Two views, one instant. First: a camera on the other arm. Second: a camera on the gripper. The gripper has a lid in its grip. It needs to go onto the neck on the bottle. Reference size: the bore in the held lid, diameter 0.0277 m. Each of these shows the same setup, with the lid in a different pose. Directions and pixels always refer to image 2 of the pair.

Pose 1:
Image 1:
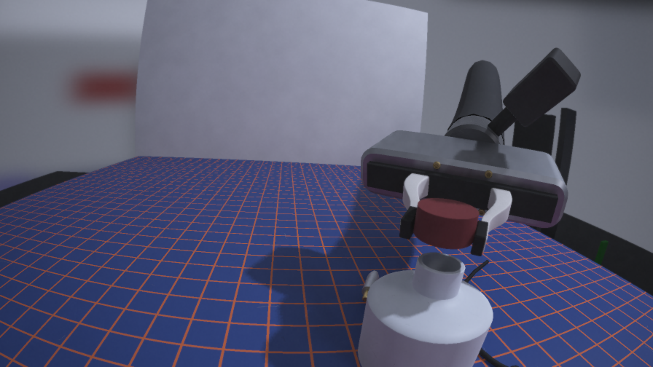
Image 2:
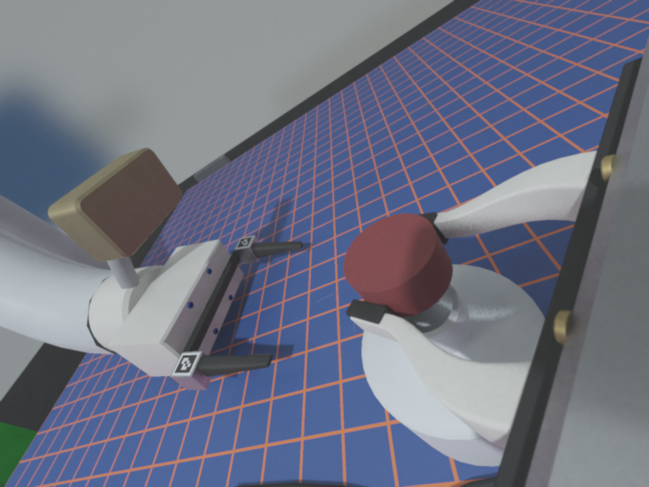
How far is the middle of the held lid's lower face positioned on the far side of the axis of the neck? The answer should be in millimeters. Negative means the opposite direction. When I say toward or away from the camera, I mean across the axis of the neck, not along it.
2.1

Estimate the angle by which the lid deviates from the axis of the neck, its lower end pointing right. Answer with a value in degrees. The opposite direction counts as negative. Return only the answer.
2
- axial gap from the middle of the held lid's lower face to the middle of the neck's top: 14.8 mm

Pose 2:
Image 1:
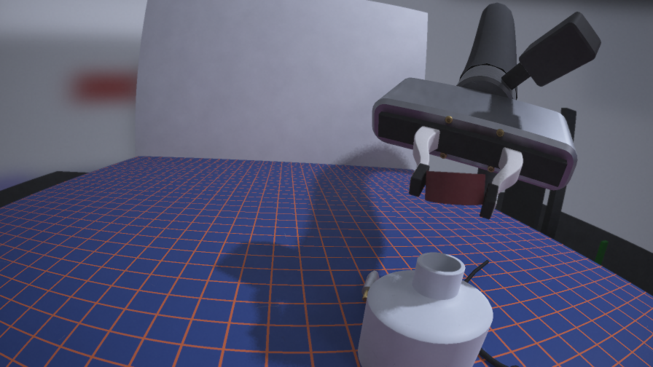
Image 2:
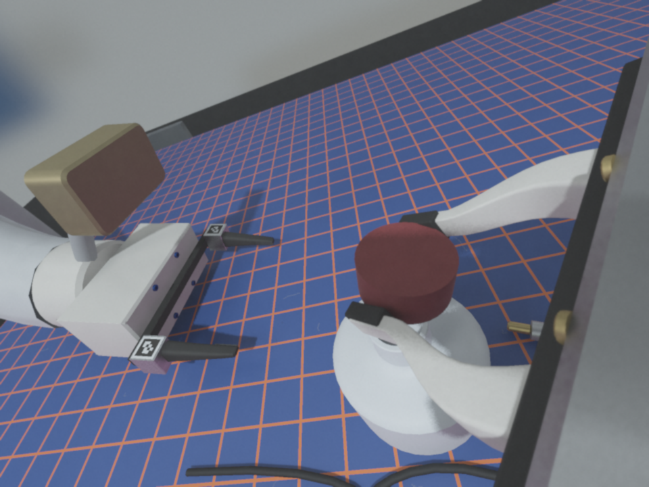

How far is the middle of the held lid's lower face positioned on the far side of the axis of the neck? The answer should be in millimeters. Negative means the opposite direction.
-4.5

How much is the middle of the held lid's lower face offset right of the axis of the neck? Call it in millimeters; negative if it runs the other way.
6.3

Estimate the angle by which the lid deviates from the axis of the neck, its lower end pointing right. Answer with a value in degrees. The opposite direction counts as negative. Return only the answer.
-9
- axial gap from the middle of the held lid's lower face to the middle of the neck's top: 30.9 mm

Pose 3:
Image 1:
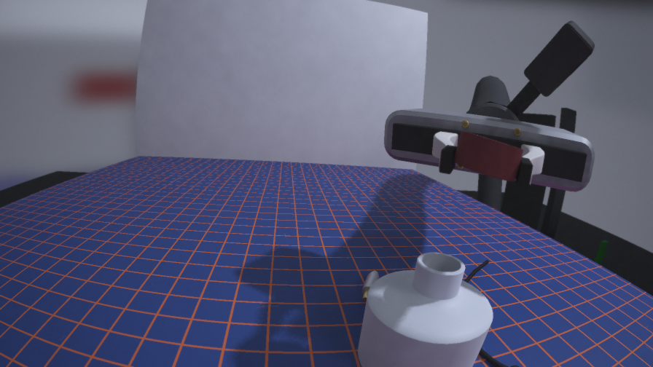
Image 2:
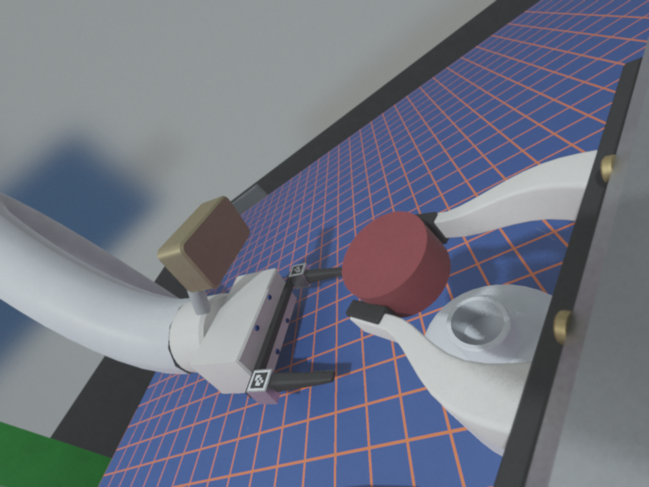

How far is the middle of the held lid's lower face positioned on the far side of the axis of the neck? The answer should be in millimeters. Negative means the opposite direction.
-6.6

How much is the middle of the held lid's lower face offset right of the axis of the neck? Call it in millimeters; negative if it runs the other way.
-10.2

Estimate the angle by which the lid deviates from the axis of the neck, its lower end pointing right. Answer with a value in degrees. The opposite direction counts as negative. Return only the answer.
6
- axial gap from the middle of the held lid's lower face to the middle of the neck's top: 50.2 mm

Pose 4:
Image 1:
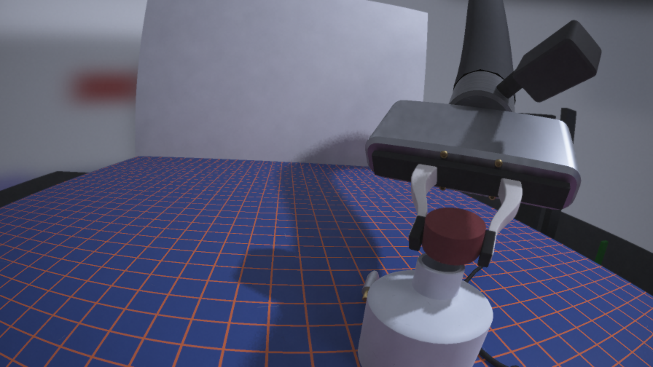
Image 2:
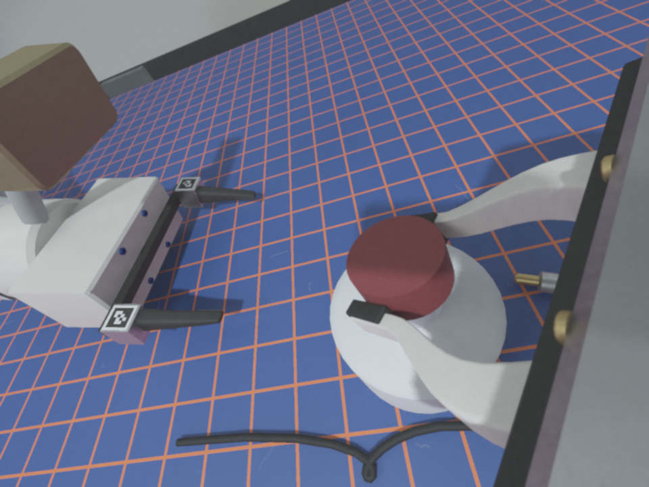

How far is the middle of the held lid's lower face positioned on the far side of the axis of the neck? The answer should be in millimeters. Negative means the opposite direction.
-3.8

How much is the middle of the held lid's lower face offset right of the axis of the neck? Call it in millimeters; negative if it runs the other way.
0.4

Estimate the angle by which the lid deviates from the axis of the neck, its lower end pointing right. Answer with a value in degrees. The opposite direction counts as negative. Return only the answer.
10
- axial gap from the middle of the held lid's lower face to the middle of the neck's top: 8.6 mm

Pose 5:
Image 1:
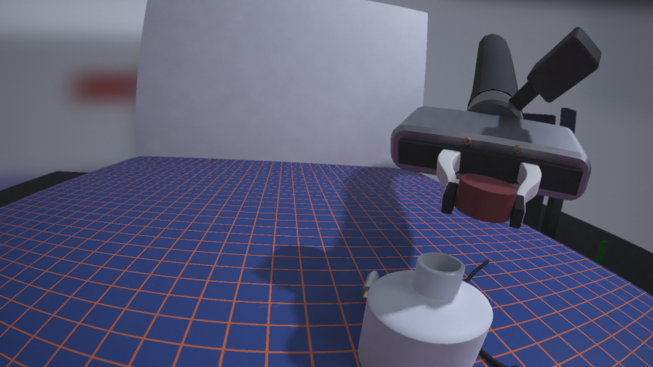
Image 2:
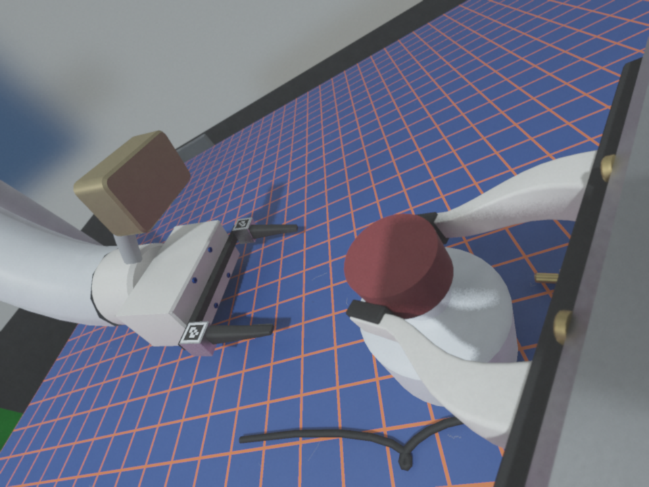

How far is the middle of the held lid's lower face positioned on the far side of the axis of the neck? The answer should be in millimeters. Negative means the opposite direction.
-19.0

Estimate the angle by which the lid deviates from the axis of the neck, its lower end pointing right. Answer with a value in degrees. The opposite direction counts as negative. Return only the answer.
7
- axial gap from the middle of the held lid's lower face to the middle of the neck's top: 28.2 mm

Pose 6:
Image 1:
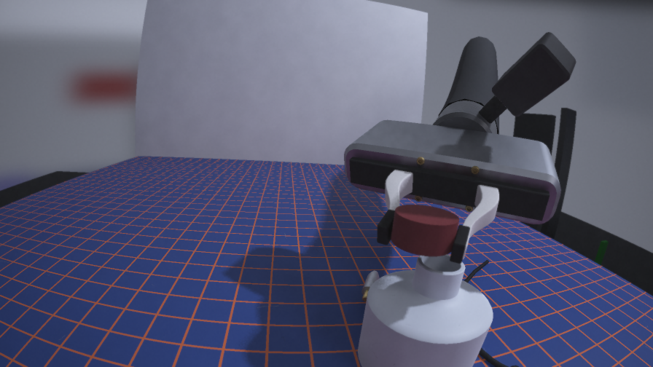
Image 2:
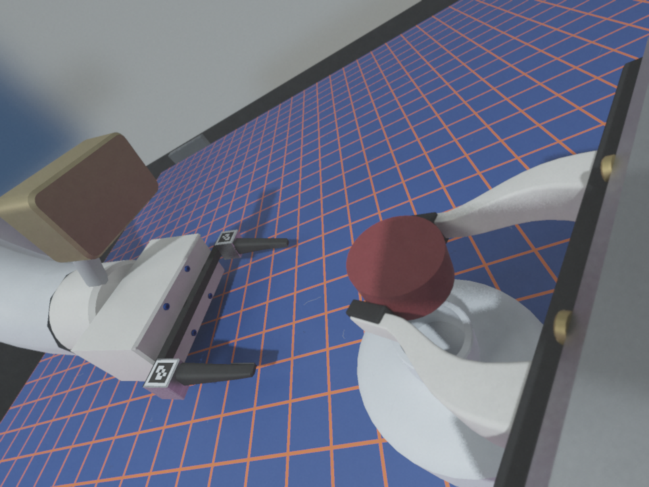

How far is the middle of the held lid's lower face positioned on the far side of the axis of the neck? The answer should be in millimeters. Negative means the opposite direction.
14.4

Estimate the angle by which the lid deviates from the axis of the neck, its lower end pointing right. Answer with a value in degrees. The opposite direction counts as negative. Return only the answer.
0
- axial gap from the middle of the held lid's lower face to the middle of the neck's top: 11.9 mm
